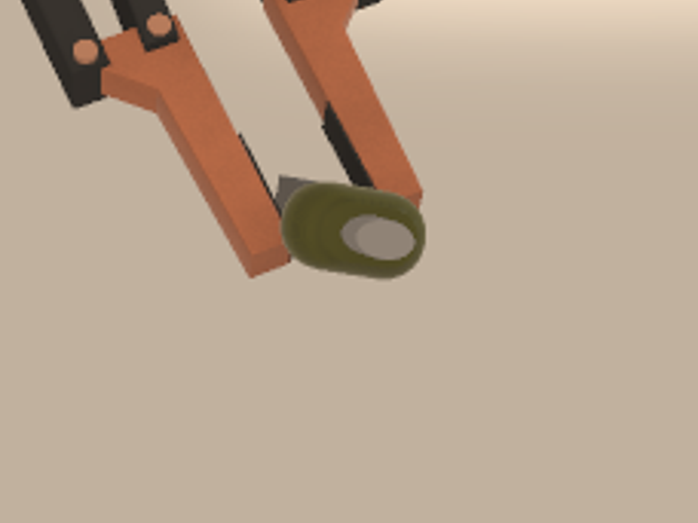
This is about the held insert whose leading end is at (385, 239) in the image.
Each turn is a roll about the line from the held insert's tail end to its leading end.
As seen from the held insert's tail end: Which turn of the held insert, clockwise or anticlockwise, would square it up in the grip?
Clockwise
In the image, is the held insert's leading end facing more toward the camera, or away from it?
Toward
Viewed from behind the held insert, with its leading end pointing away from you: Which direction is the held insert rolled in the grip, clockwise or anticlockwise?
Anticlockwise
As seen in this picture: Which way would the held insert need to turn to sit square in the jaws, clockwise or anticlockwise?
Anticlockwise
